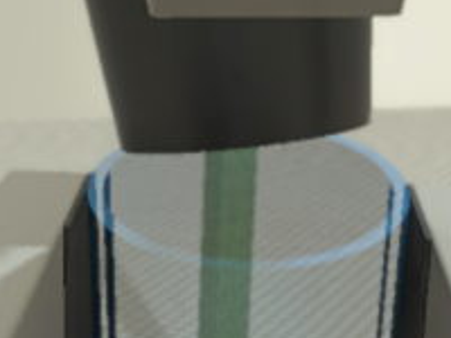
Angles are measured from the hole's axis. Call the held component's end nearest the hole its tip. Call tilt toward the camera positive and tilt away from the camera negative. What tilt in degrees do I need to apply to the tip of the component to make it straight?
-19.1°

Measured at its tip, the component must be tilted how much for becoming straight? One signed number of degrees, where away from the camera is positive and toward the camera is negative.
+19.1°

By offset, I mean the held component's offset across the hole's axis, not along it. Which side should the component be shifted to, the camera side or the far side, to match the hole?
The far side, 3 mm.

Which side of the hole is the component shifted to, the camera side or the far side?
The camera side, 3 mm.

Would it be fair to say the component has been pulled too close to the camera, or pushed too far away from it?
pulled

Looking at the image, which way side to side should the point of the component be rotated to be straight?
Left
